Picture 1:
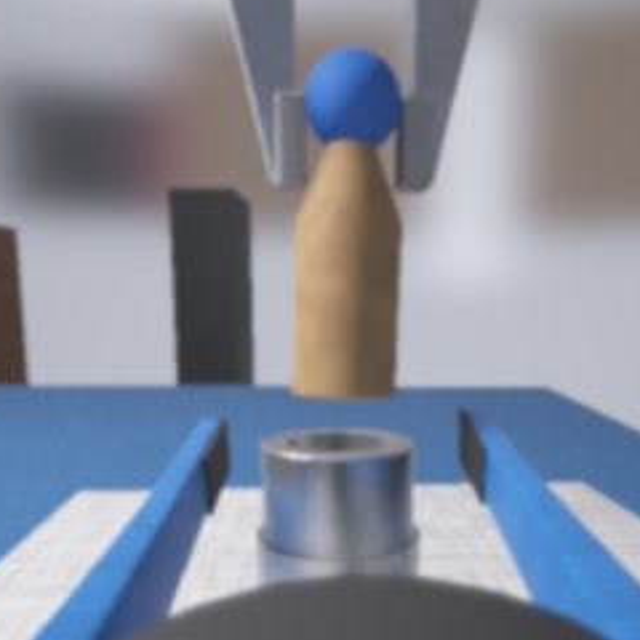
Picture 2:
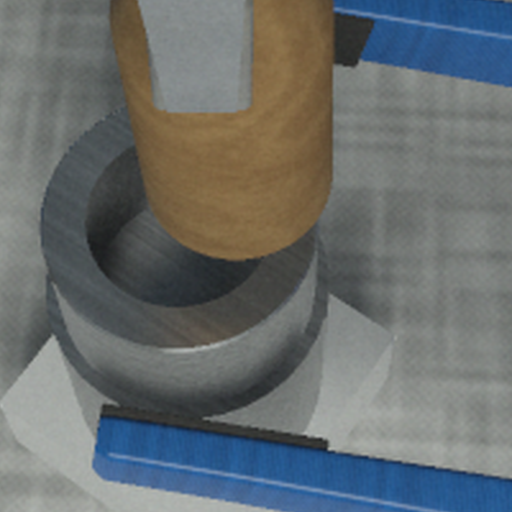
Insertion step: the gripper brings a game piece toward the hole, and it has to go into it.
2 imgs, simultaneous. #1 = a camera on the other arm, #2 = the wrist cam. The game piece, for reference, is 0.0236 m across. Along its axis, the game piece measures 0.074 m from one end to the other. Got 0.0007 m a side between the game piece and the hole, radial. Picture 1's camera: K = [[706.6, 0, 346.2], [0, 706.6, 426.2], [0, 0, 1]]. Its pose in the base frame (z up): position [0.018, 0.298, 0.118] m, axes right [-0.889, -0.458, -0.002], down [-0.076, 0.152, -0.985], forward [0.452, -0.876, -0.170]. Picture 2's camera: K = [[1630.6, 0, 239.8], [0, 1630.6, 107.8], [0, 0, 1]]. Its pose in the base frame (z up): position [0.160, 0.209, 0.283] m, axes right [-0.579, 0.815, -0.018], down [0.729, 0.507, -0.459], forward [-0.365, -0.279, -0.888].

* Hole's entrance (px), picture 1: [337, 441]
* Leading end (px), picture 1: [344, 394]
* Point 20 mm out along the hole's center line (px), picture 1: [337, 358]
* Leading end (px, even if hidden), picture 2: [238, 174]
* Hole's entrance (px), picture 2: [179, 218]
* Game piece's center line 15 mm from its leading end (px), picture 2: [232, 116]
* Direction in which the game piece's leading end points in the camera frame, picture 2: [0.05, 0.49, 0.87]
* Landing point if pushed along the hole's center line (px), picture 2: [240, 214]
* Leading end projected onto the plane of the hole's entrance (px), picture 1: [344, 448]
